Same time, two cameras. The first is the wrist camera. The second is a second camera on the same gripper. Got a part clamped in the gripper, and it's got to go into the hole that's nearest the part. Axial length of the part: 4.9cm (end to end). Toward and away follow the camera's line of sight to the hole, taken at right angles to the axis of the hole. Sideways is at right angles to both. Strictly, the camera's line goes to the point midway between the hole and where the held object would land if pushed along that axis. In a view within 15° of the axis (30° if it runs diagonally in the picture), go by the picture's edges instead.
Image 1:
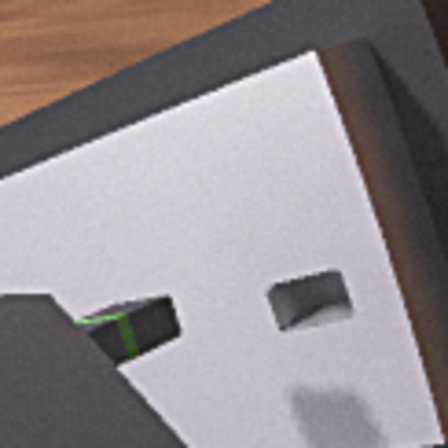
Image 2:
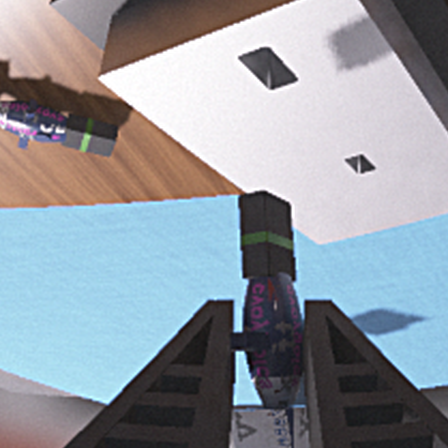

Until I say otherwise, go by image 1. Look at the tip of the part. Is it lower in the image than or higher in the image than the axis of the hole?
higher
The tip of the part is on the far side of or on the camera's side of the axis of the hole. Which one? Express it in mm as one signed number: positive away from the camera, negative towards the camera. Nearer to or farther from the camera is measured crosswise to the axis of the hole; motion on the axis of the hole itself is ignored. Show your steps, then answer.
Image 1: leading end at (149, 318), hole at (309, 301)
Image 2: leading end at (265, 198), hole at (268, 69)
Let g be the gap along the axis, d the offset away from image 1's camera, and s the offset downward in image 1
s ≈ -7.4 mm
In image 1 it looks 15.2 mm out along the axis: 0.55 g + 0.84 d + 0.04 s = 15.2
In image 2 it looks 20.3 mm out along the axis: 0.79 g + 0.44 d - 0.42 s = 20.3
Solving: g = 18.1 mm, d = 6.6 mm
=> 6.6
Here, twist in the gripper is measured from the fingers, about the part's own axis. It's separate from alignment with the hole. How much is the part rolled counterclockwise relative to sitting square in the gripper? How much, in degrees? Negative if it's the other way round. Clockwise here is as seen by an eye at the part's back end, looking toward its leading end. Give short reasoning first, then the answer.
Across its leading end, its midline runs from (143, 299) to (155, 338)
Square in the fingers, that would run from (149, 300) to (148, 336)
So it's rolled about 28° counterclockwise
=> 28
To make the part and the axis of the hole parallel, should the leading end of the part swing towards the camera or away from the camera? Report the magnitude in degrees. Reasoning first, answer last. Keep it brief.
Leading end at (149, 318)
10 mm back along its center line: (80, 350)
If it were straight, that would be at (92, 349)
The difference has a component of 11.7 px away from the camera
At about 7.12 px/mm, that's 11.7 / 7.12 = 1.6 mm
Its back end leans asin(1.6 / 10) = 9° that way, so its leading end points towards the camera
=> 9° away
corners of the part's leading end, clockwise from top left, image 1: (117, 303), (170, 294), (183, 334), (129, 341)
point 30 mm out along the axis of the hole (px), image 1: (161, 397)
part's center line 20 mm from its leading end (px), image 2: (273, 325)
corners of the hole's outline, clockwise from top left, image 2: (234, 56), (267, 44), (301, 80), (269, 91)
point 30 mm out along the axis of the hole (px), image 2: (267, 246)
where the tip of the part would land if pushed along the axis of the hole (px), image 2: (265, 105)
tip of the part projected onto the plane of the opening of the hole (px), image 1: (234, 271)
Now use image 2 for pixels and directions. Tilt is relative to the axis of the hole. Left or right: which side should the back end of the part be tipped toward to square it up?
Left
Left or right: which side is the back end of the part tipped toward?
Right
